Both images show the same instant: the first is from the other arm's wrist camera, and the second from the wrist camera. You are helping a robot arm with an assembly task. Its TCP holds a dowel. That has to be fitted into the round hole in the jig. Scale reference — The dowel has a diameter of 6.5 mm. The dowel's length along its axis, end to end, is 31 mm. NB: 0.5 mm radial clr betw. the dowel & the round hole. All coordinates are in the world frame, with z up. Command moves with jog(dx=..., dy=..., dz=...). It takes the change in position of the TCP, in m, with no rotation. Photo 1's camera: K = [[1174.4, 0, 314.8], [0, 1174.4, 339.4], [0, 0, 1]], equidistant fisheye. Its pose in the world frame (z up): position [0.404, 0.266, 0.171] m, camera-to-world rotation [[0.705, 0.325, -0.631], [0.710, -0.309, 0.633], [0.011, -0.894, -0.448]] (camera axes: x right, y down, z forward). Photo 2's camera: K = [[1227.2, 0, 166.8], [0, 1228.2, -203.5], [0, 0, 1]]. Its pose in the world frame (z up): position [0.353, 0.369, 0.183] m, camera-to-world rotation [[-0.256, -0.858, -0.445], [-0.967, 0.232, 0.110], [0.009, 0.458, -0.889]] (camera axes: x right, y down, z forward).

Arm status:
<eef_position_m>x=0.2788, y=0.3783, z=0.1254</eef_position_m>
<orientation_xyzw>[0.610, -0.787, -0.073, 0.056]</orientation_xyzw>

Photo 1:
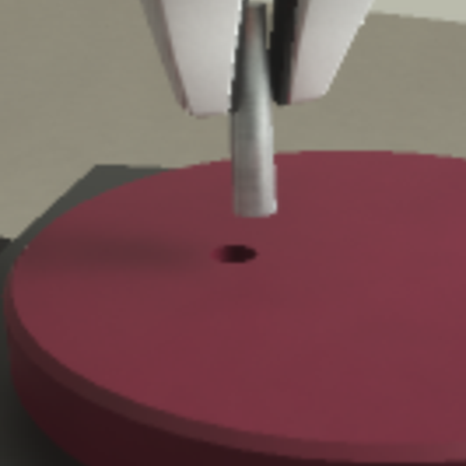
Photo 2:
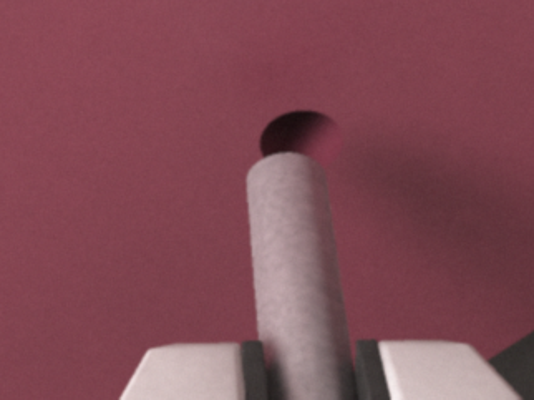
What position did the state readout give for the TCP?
x=0.2788, y=0.3783, z=0.1254
